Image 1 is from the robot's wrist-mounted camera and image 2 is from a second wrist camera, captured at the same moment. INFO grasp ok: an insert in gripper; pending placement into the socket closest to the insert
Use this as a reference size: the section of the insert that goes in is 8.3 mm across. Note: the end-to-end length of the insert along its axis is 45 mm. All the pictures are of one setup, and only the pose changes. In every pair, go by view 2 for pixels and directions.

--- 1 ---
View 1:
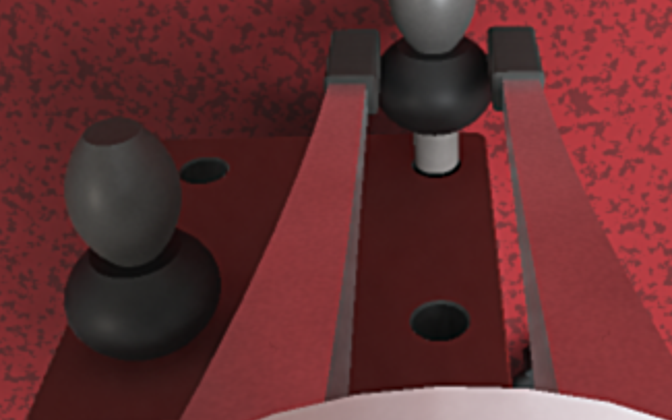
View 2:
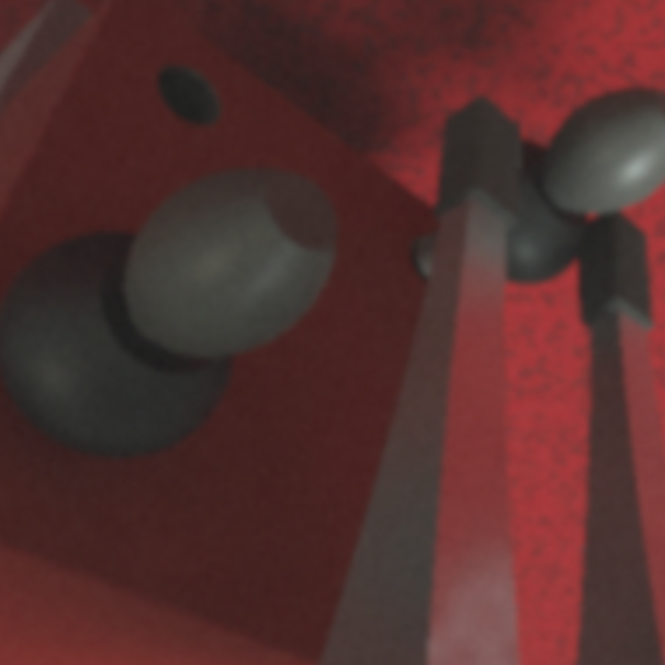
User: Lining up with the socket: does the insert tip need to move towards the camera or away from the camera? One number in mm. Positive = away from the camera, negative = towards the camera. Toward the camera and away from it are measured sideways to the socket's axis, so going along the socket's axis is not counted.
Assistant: 0.0
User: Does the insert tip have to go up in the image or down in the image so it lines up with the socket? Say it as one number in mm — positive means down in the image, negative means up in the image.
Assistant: 0.0
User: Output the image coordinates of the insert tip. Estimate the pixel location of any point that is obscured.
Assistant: (435,262)
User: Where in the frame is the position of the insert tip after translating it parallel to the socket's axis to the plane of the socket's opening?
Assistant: (433,264)

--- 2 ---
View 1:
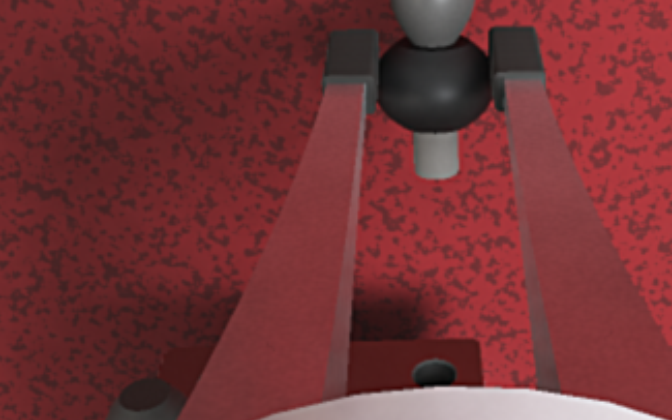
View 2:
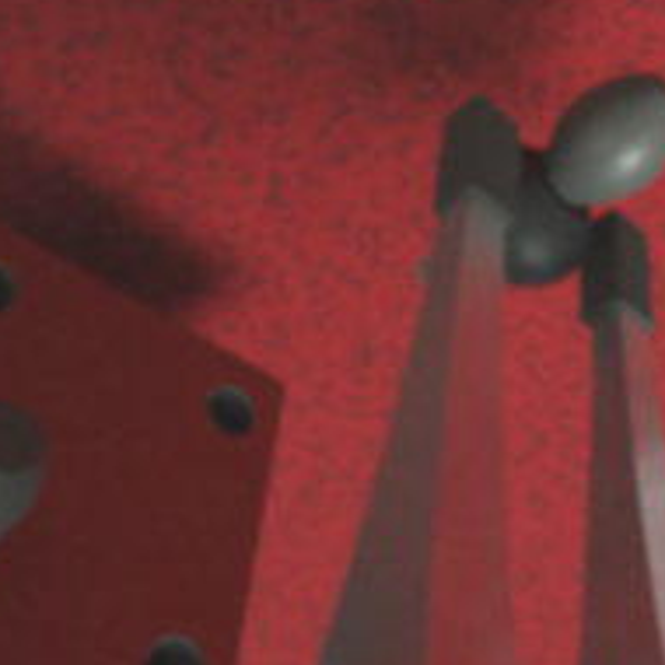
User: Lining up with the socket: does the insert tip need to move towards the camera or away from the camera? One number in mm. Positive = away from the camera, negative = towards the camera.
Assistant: -0.2
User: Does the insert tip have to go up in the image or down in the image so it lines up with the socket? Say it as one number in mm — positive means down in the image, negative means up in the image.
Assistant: -1.5
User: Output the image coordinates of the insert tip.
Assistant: (436,282)
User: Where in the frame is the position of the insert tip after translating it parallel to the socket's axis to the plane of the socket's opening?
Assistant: (237,418)

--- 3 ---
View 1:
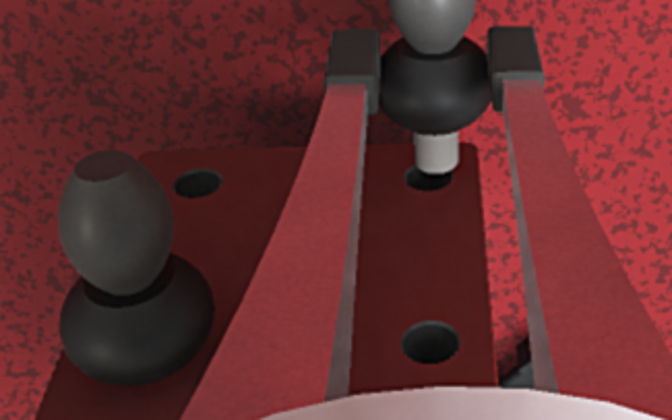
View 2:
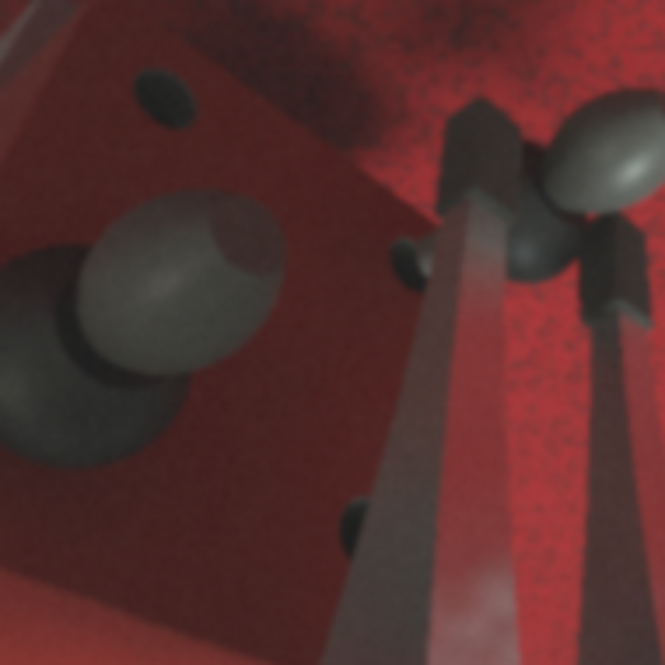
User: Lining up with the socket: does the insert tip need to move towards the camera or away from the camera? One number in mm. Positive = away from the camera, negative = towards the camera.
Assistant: -0.8
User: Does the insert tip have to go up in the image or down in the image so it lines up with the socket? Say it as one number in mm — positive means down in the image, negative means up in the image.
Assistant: -1.4
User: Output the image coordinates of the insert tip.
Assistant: (435,262)
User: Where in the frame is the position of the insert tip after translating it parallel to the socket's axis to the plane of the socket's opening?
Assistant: (419,271)

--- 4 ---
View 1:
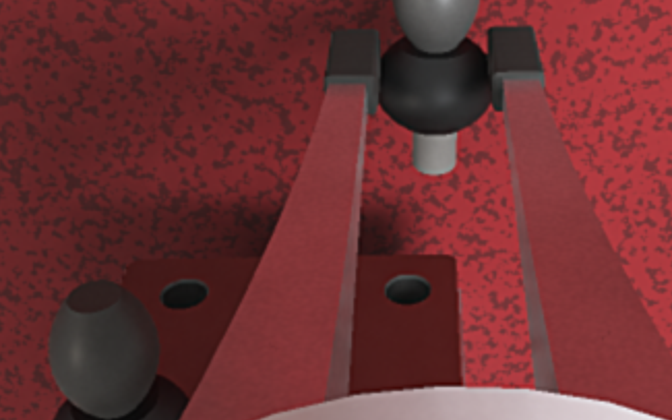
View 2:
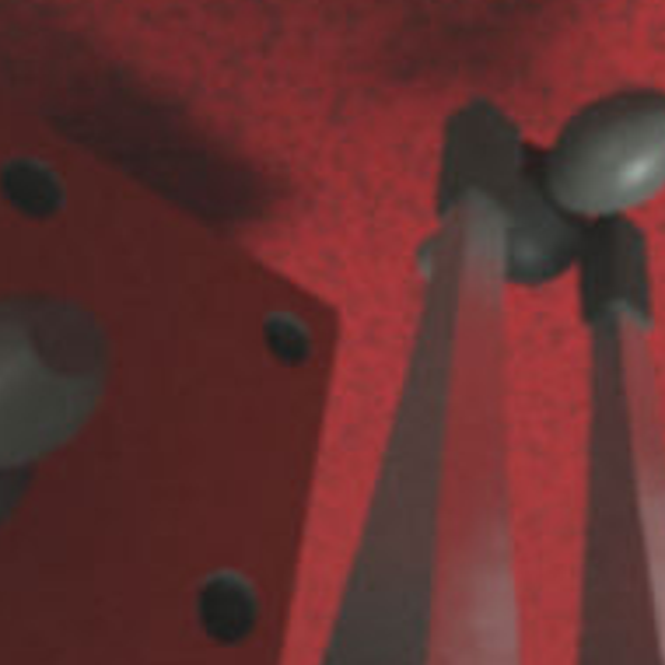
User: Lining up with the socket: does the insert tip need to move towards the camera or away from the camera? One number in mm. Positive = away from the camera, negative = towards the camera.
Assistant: -6.1
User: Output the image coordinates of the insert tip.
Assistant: (433,264)
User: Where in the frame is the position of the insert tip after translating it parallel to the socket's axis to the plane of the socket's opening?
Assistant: (317,336)

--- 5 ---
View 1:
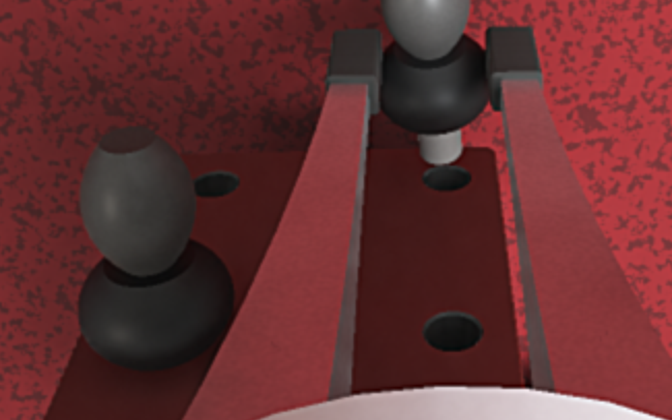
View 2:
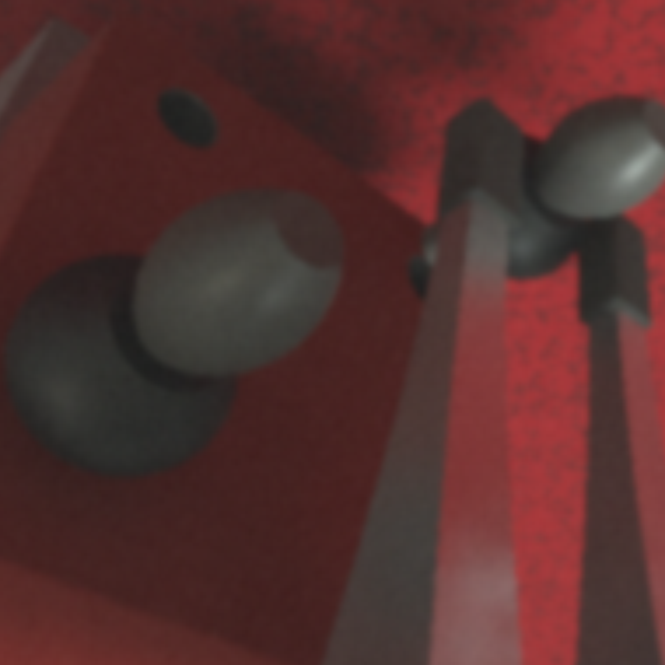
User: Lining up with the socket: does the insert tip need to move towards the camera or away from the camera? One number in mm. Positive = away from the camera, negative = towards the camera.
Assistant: -3.4
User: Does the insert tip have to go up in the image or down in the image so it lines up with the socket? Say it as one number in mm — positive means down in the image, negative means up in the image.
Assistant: 3.6
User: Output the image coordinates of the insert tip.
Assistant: (441,246)
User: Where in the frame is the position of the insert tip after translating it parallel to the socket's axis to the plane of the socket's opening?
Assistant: (427,256)
